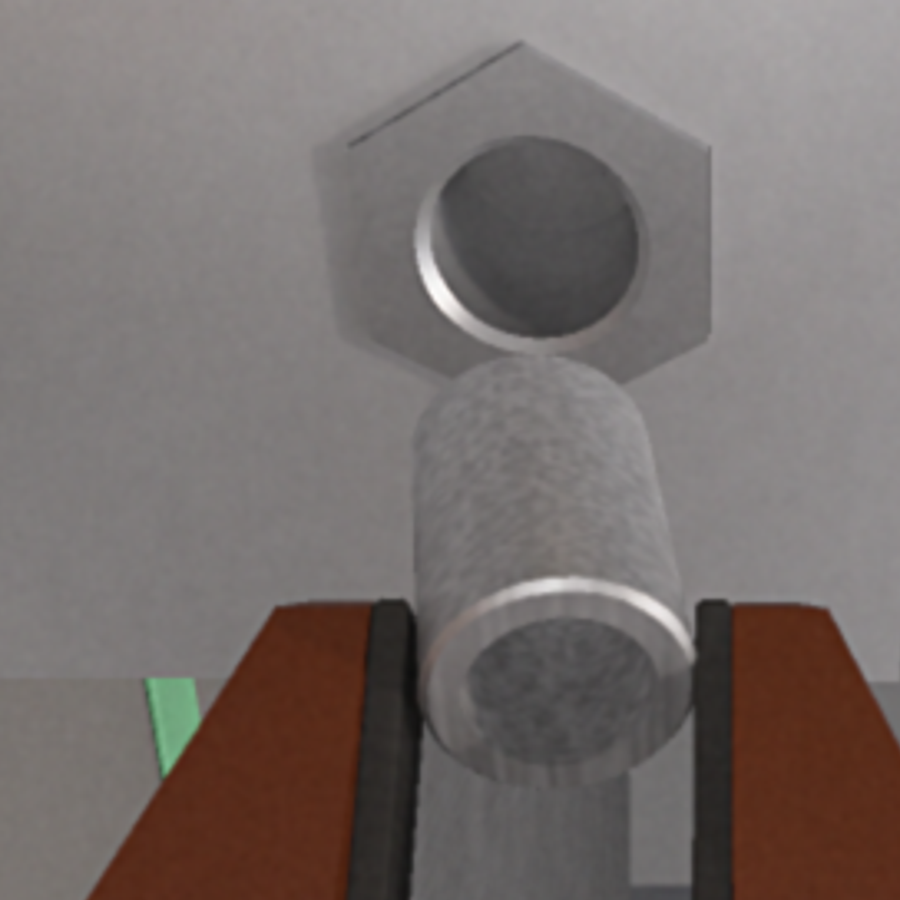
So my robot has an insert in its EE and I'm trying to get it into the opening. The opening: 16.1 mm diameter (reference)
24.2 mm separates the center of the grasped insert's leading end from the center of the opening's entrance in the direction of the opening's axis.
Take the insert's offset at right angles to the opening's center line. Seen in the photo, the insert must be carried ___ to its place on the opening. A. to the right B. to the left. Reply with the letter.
B
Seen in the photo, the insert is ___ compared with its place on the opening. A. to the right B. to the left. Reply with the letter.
A
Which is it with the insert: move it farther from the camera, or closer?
Move it closer to the camera, 3 mm.
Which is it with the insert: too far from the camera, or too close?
Too far from the camera, 3 mm.
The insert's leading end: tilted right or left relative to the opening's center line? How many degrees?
9° left
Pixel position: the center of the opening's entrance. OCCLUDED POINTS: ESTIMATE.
(533, 249)
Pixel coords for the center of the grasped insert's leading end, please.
(530, 458)
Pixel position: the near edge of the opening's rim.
(550, 150)
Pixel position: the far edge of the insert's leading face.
(512, 552)
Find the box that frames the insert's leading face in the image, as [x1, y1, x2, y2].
[410, 354, 647, 553]
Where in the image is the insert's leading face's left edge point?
(411, 446)
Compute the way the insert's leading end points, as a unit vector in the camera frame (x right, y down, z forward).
[-0.15, -0.64, 0.75]
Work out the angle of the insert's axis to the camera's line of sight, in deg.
34
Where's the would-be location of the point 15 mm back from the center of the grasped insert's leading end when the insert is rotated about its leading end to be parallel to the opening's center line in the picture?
(509, 589)
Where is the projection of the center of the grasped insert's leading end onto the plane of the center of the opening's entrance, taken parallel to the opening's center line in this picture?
(557, 294)
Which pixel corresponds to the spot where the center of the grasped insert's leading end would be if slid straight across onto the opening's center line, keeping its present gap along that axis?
(502, 408)
